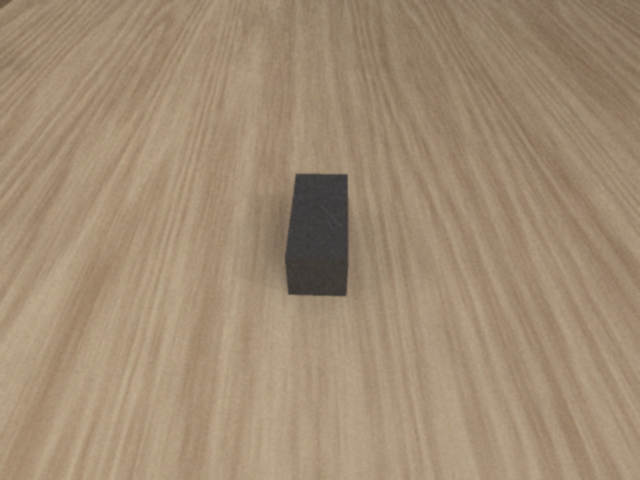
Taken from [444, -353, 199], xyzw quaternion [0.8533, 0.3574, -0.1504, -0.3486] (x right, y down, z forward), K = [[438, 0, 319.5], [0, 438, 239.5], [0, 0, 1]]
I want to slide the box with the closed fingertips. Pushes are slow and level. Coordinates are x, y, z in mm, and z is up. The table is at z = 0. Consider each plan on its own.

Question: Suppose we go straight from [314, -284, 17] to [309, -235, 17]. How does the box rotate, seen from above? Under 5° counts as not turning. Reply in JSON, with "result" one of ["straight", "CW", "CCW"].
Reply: {"result": "CCW"}

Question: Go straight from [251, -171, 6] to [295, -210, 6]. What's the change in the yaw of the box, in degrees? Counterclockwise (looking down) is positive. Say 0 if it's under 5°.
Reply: 0
